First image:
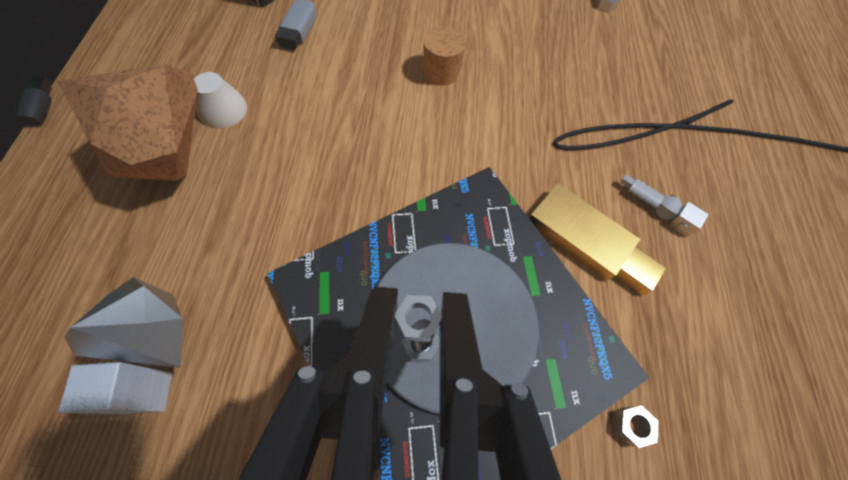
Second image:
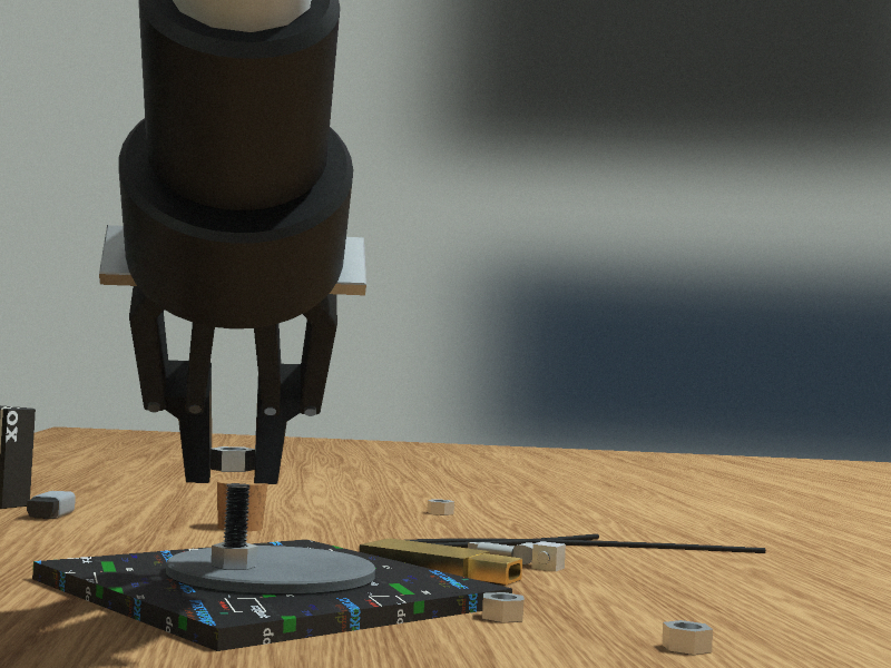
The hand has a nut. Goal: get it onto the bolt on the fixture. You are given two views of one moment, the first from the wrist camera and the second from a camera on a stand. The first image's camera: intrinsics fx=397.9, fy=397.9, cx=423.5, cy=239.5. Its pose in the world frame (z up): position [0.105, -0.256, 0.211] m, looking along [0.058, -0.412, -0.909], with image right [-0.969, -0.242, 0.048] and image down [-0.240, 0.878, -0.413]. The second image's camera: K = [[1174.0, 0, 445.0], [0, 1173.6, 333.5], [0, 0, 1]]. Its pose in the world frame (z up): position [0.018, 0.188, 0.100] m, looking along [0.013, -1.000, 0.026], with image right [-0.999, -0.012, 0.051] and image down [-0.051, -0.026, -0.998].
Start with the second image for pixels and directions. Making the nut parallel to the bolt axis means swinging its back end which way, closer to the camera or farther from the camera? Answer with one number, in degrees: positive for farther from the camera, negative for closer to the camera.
2

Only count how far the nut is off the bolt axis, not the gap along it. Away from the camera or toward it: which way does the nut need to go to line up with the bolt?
toward

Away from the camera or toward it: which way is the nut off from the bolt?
away
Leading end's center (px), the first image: (418, 320)
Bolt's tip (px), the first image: (423, 330)
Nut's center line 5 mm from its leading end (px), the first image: (418, 317)
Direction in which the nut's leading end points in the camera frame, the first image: [-0.03, 0.39, 0.92]
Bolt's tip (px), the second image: (238, 484)
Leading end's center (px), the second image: (232, 469)
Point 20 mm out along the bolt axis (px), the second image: (241, 435)
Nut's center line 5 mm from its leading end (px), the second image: (232, 457)
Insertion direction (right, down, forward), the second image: [-0.05, 1.00, -0.03]
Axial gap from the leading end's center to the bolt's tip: 5.8 mm
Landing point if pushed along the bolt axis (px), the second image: (231, 483)
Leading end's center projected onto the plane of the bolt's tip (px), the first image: (417, 323)

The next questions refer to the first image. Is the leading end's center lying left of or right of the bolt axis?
Left

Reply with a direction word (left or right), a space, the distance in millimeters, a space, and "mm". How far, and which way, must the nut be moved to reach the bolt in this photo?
right 2.6 mm
